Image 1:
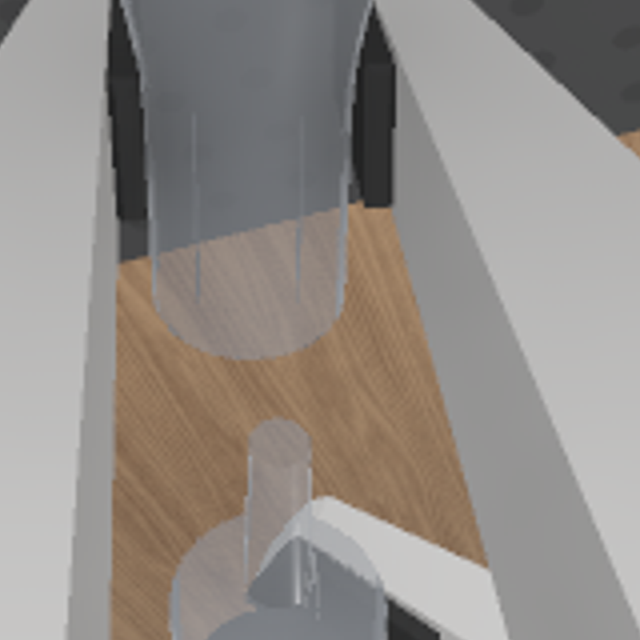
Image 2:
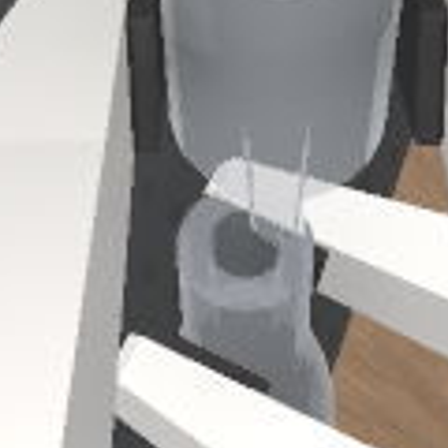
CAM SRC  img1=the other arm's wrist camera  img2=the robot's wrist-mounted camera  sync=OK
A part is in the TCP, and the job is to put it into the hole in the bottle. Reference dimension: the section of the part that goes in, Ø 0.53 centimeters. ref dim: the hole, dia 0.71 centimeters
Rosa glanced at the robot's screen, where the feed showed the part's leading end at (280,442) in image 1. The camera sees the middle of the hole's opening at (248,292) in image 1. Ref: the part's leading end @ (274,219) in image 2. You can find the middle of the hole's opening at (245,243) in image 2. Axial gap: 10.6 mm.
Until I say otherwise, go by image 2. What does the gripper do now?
Shift the part 3 mm to the left and 3 mm away from the viewer. Then slide it straight in.
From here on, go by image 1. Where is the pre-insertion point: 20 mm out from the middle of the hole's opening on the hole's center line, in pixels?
(249,491)
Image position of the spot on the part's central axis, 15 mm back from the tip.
(278,580)
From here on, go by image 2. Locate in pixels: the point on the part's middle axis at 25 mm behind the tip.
(278,48)
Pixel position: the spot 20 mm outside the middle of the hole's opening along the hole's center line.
(245,128)
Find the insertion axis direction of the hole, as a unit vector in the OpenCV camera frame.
[0.02, 0.68, 0.73]
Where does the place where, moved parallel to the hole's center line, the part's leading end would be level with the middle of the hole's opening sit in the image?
(273,275)
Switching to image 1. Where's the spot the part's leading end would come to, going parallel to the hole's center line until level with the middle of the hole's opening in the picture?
(281,330)
